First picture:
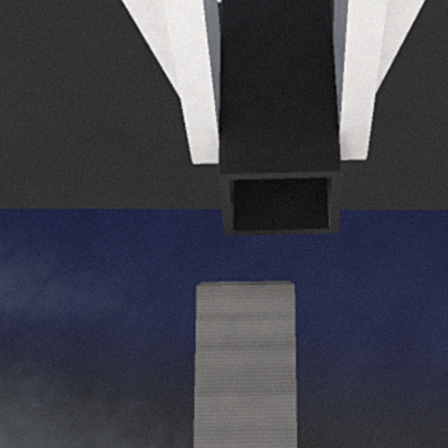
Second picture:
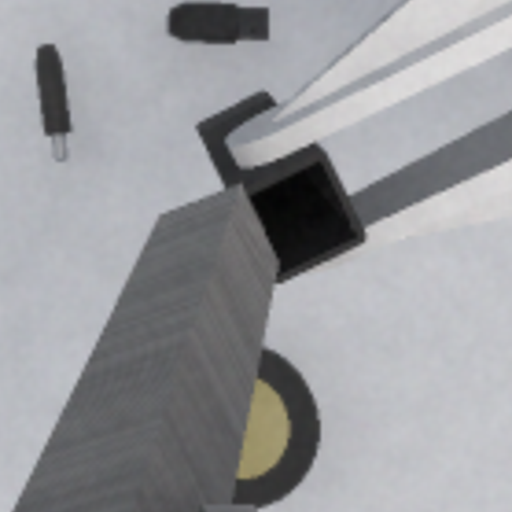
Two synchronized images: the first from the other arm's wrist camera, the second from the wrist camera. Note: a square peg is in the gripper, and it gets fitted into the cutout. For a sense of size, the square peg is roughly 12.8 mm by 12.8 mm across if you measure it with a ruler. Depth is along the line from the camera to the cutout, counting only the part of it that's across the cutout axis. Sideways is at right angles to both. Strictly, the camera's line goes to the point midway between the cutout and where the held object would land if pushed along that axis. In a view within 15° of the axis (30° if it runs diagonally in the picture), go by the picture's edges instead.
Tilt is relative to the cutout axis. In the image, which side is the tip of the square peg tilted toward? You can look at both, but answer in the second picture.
Right

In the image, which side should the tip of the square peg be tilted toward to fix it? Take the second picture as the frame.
Left

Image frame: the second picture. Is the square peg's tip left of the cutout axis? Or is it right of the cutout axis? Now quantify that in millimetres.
11.4 mm left

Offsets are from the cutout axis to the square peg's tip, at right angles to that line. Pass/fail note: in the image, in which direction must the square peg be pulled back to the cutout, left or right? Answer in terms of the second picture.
Right
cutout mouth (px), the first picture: (280, 205)
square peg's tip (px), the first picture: (246, 290)
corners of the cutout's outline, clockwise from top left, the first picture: (228, 179), (331, 177), (329, 228), (233, 231)
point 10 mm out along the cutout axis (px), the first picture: (282, 273)
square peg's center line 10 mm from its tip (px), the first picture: (246, 365)
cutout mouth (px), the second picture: (299, 218)
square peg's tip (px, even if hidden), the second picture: (219, 236)
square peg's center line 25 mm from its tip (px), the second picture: (193, 312)
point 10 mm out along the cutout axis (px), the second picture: (311, 237)
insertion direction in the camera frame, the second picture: [0.00, -0.20, 0.98]
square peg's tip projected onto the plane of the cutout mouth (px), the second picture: (214, 224)
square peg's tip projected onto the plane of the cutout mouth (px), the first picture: (246, 248)

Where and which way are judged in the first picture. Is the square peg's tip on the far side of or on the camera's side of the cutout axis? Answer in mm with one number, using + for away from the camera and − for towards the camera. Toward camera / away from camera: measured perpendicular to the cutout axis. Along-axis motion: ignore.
11.6

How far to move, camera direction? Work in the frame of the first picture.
11.6 mm toward the camera.
